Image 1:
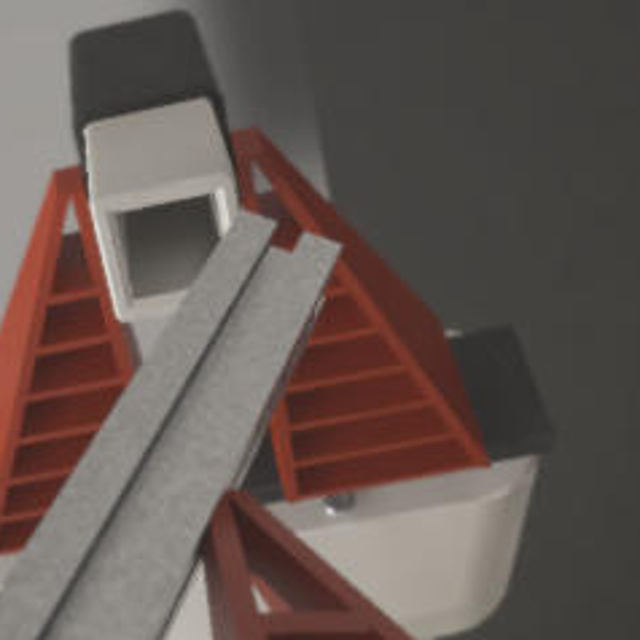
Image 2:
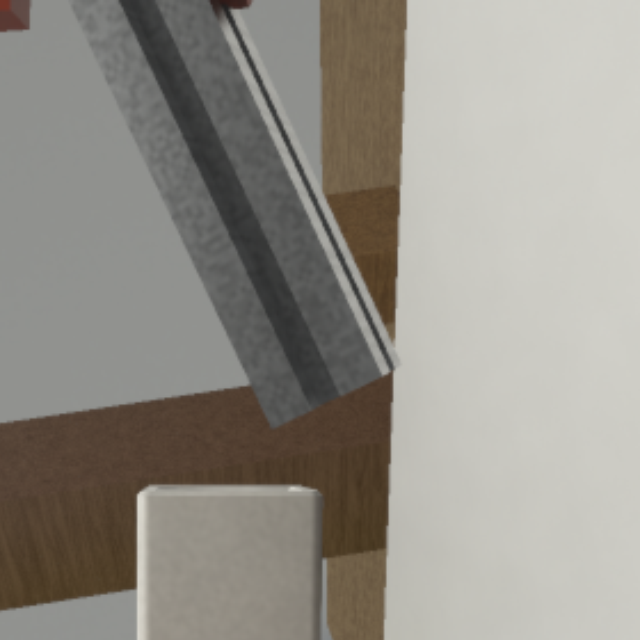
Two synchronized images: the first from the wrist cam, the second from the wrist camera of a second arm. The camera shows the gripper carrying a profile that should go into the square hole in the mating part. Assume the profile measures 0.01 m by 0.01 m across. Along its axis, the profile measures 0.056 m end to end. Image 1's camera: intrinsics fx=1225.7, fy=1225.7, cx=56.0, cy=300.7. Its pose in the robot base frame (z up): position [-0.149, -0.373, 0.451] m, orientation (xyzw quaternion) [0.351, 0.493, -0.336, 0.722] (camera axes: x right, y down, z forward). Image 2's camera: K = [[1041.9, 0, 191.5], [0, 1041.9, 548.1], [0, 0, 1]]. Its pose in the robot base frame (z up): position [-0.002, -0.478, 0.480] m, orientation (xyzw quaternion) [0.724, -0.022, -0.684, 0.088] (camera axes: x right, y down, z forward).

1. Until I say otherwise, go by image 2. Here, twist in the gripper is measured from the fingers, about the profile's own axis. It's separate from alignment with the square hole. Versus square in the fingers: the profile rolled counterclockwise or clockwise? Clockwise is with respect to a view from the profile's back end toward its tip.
Clockwise
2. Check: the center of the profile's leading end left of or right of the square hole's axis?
Right
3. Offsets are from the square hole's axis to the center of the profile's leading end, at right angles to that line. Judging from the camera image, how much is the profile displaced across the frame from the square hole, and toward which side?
9 mm toward the right
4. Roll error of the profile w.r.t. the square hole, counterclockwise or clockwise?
Clockwise
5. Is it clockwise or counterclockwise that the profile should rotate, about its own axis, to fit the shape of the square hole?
Counterclockwise
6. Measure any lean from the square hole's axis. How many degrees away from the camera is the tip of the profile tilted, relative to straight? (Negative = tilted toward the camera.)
3°
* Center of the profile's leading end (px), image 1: [278, 268]
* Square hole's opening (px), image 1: [174, 251]
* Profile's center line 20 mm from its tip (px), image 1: [210, 392]
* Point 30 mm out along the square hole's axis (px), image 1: [208, 421]
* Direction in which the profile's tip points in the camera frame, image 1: [0.42, -0.54, 0.73]
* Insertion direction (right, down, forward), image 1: [-0.01, -0.50, 0.87]
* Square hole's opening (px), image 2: [227, 488]
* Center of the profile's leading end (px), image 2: [338, 396]
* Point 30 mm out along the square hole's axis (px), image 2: [228, 125]
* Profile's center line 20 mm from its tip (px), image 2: [236, 177]
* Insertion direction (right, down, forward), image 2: [0.00, 1.00, 0.09]
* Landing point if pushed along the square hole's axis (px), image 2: [337, 488]
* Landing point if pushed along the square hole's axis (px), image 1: [266, 232]
